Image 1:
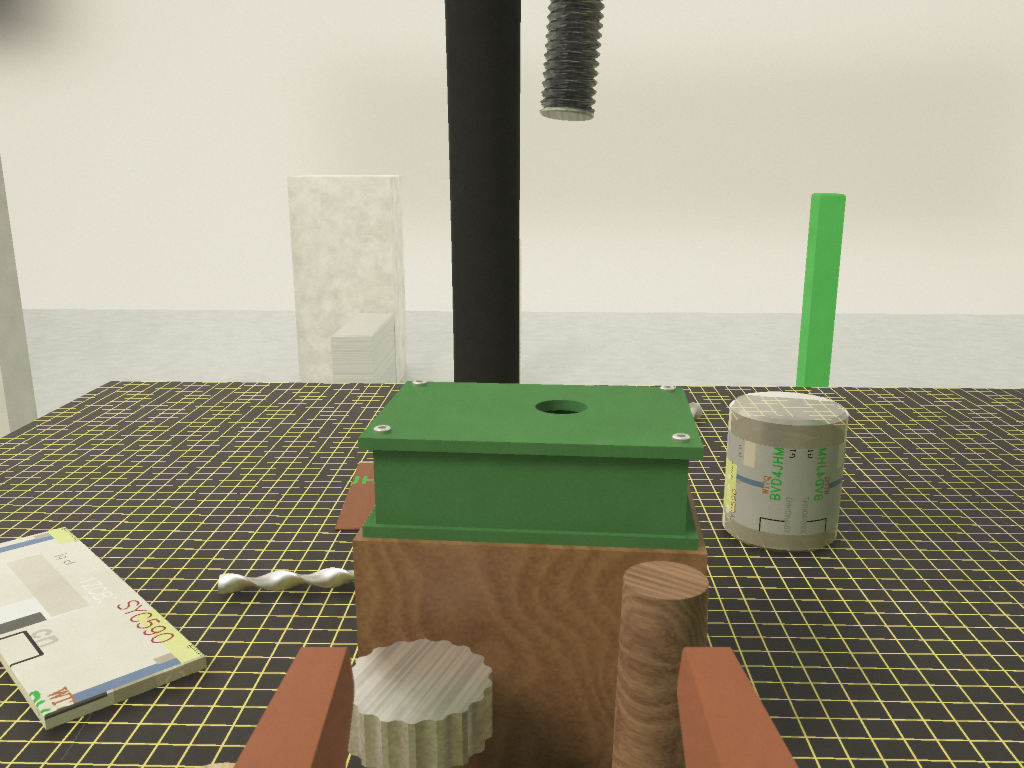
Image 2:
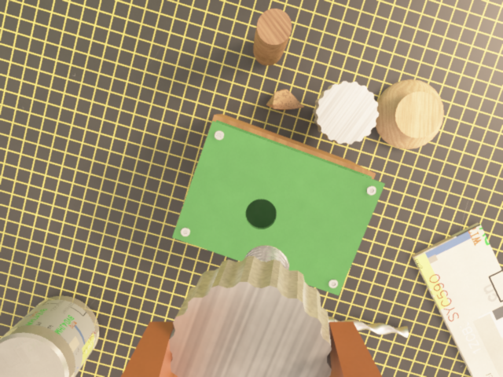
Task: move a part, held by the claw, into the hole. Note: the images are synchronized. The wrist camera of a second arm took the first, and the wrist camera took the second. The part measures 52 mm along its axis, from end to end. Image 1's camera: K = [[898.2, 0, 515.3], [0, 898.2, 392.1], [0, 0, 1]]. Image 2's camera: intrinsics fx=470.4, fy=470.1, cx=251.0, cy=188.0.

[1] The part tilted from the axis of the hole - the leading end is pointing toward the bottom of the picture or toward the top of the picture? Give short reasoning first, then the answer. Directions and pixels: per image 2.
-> Leading end at [265, 266]
50 mm back along its center line: [249, 352]
If it were straight, that would be at [272, 335]
The difference has a component of 18.6 px toward the bottom of the picture
At about 3.99 px/mm, that's 18.6 / 3.99 = 4.7 mm
Its rear end leans asin(4.7 / 50) = 5° that way, so its leading end points toward the top of the picture
So: Up

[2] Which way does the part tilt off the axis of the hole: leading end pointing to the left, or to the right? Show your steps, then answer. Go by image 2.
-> Leading end at [265, 266]
50 mm back along its center line: [249, 352]
If it were straight, that would be at [272, 335]
The difference has a component of 23.1 px to the left
At about 4.27 px/mm, that's 23.1 / 4.27 = 5.4 mm
Its rear end leans asin(5.4 / 50) = 6° that way, so its leading end points to the right
So: Right
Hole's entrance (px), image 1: [561, 406]
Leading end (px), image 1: [566, 116]
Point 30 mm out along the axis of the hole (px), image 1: [562, 310]
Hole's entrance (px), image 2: [261, 214]
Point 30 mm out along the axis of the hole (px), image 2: [262, 228]
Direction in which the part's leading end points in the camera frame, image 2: [0.11, -0.25, 0.96]
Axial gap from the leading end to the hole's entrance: 85.5 mm
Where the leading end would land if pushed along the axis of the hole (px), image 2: [260, 212]
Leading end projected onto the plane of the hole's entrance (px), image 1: [562, 407]
